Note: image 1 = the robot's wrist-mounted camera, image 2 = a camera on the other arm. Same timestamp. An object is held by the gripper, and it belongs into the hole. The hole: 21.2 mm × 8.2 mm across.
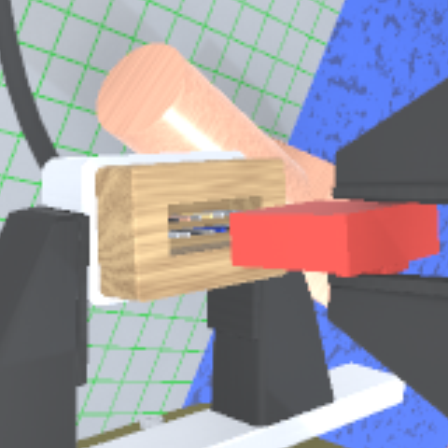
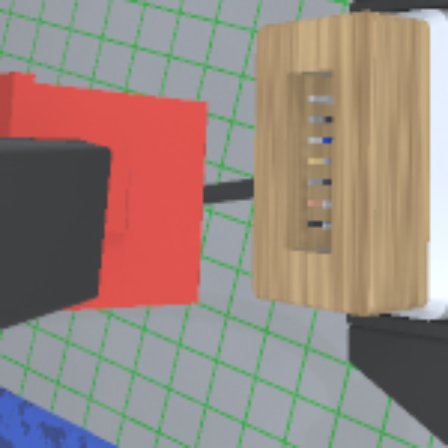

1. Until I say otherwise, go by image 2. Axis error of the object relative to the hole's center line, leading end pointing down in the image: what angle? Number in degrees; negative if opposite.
+2

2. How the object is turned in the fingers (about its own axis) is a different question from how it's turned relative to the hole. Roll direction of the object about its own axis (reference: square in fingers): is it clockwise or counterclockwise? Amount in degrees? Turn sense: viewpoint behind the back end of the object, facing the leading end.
9° counterclockwise

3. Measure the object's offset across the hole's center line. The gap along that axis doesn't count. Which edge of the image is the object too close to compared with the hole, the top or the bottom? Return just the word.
bottom

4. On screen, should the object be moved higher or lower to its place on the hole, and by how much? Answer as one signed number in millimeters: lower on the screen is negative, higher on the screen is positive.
+4.3 mm

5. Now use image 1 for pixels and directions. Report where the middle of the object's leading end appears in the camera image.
(276, 231)

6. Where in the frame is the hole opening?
(218, 224)

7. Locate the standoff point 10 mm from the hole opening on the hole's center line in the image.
(261, 226)

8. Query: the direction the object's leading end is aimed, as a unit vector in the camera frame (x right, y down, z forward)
[-0.79, 0.02, 0.61]

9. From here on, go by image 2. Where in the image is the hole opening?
(308, 161)

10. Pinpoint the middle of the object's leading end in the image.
(183, 201)

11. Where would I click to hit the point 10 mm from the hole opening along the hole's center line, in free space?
(241, 160)

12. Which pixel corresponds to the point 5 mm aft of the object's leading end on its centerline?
(143, 199)

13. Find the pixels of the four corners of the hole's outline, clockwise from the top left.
(287, 73), (333, 69), (330, 254), (284, 249)

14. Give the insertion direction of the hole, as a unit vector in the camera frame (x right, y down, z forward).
[0.72, 0.06, 0.69]

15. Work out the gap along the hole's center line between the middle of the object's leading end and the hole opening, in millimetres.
17.6

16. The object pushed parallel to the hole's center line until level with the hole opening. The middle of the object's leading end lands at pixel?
(308, 198)

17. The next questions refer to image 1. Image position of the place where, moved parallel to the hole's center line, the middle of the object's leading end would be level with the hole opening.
(198, 227)

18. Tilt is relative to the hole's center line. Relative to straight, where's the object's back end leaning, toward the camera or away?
It's leaning away from the camera.
